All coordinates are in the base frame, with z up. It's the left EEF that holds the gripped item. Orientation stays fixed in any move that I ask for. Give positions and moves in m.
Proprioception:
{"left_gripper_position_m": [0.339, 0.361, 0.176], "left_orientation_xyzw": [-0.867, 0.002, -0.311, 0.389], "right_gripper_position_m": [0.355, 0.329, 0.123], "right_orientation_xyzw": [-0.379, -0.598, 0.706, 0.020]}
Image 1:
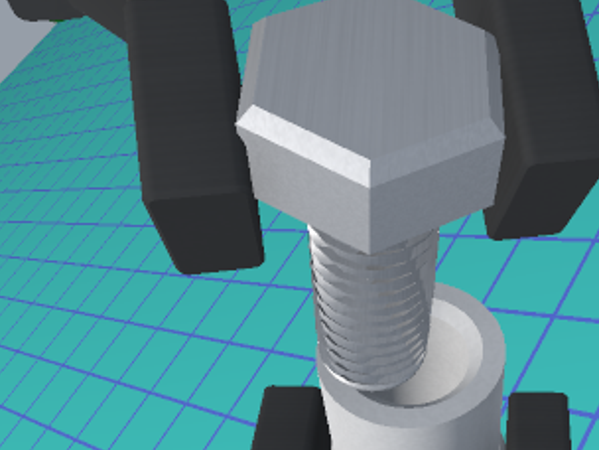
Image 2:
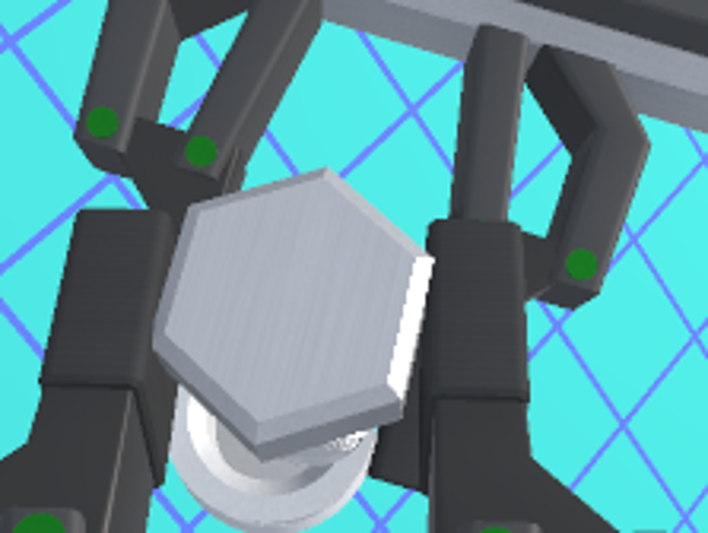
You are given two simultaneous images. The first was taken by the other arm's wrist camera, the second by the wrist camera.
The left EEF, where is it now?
[0.339, 0.361, 0.176]
